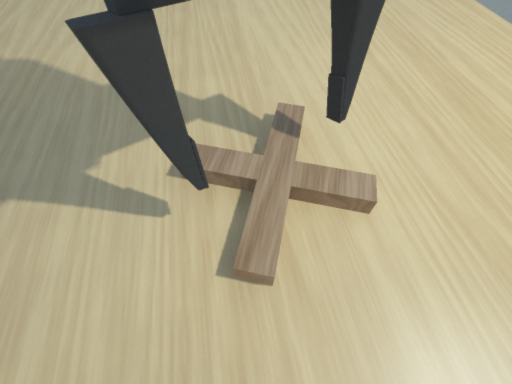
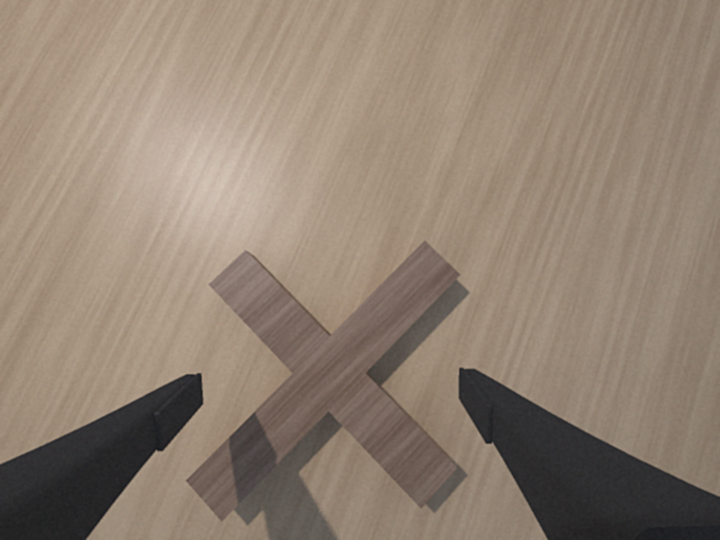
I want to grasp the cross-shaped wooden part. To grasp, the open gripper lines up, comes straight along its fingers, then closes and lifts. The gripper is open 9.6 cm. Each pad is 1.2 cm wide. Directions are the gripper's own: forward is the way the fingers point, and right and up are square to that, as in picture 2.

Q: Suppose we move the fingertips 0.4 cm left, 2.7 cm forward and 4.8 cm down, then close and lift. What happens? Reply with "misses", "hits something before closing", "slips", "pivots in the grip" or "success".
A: hits something before closing
